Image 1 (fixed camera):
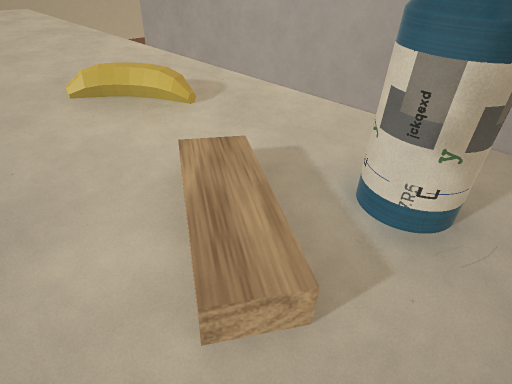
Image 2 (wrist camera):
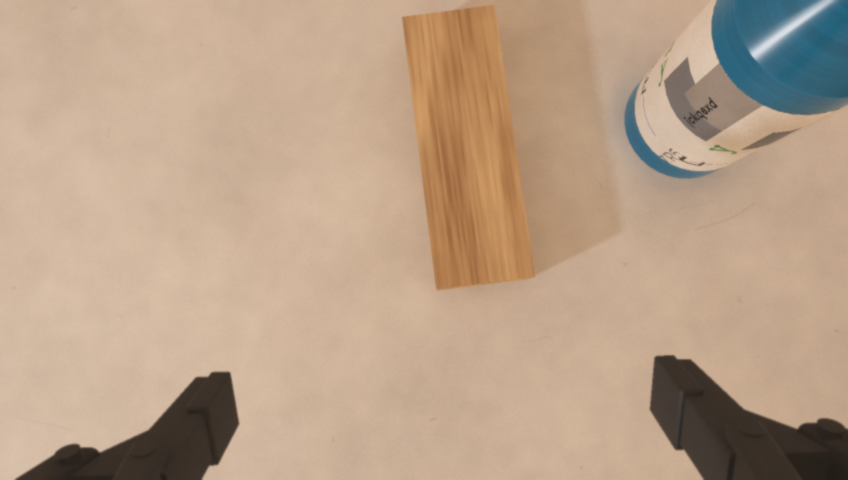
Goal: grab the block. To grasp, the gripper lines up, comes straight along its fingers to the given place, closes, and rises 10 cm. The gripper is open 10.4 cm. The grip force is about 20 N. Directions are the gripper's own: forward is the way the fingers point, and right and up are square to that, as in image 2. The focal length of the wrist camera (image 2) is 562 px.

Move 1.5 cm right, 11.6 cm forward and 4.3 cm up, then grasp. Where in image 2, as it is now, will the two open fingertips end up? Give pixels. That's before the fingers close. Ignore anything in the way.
(344, 152) and (591, 141)

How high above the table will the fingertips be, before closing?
3.3 cm

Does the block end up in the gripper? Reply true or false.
false
